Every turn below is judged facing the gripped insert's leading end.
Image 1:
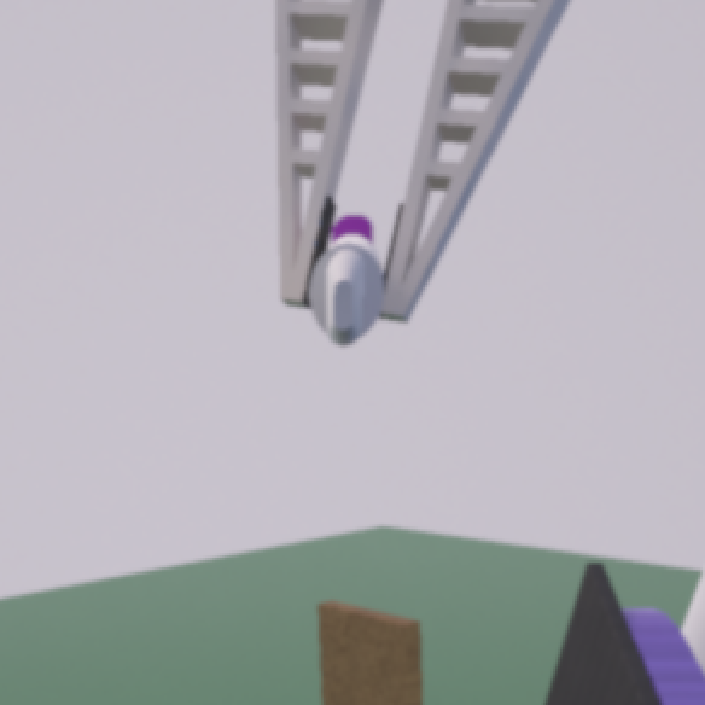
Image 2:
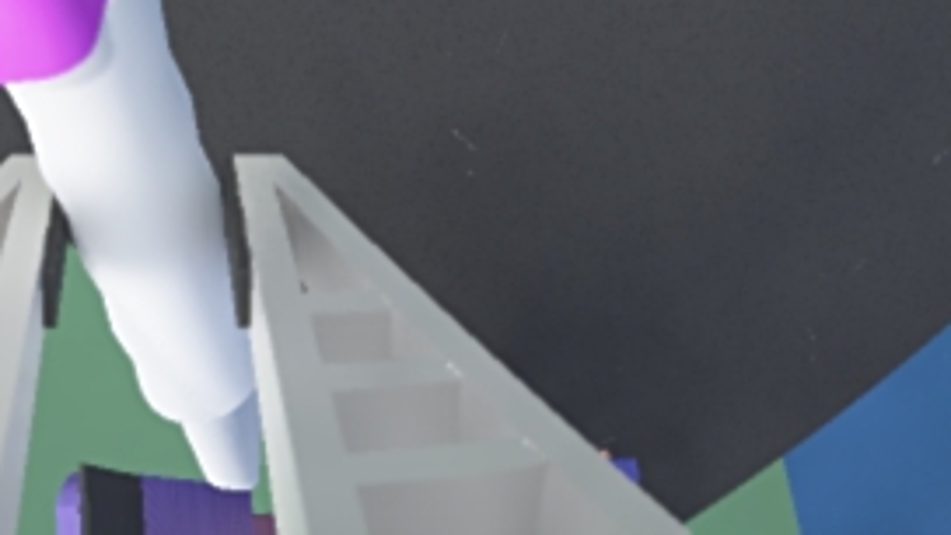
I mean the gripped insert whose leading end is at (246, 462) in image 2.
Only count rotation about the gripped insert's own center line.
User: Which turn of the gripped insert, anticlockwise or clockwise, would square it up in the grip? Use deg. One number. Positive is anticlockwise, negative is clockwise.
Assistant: -7
